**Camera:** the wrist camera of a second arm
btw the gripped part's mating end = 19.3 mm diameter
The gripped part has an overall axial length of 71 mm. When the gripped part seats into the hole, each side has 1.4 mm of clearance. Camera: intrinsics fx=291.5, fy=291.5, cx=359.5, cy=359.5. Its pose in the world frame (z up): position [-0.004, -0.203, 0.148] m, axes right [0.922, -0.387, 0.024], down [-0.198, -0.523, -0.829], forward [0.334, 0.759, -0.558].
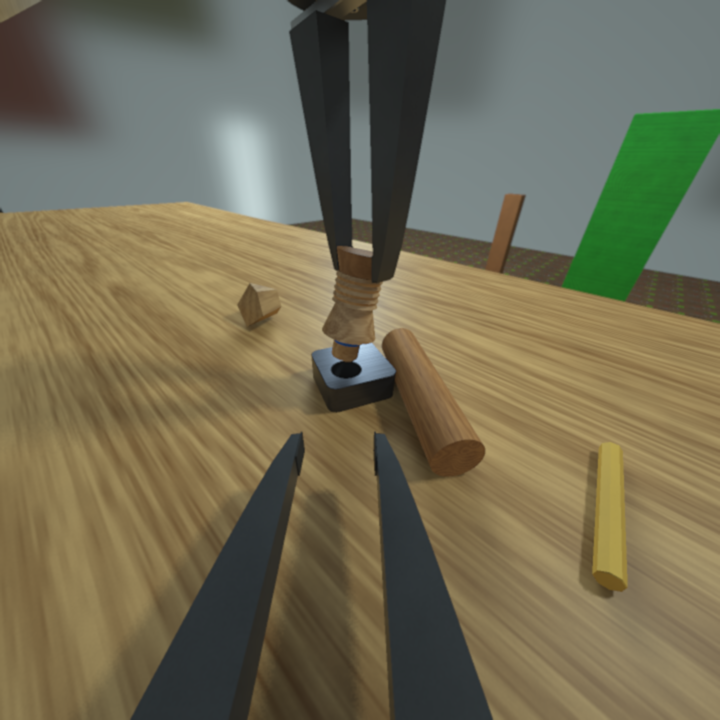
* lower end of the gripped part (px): (344, 355)
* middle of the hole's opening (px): (346, 369)
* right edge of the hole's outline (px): (361, 369)
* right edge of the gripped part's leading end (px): (357, 357)
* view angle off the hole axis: 54.2°
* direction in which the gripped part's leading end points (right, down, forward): [-0.19, 0.88, 0.44]
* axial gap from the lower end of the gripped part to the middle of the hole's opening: 1.09 cm
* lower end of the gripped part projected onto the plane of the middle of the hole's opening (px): (344, 367)

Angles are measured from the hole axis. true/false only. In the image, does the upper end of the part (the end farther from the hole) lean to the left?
false

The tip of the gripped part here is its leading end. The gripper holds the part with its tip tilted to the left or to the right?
The tip is tilted to the left.

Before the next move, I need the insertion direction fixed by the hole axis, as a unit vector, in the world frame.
[0.00, 0.00, -1.00]

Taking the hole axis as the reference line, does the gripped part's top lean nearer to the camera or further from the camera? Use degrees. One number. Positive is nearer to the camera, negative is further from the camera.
-7.1

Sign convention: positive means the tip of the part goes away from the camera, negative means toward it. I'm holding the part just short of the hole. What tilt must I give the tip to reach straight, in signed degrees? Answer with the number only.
7.1

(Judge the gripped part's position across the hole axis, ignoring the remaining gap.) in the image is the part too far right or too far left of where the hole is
too far left

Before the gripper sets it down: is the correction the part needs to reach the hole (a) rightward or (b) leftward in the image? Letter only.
a

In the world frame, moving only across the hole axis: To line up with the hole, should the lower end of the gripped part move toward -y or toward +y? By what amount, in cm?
-y, 0.23 cm

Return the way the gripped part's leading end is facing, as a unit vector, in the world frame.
[-0.21, -0.05, -0.98]
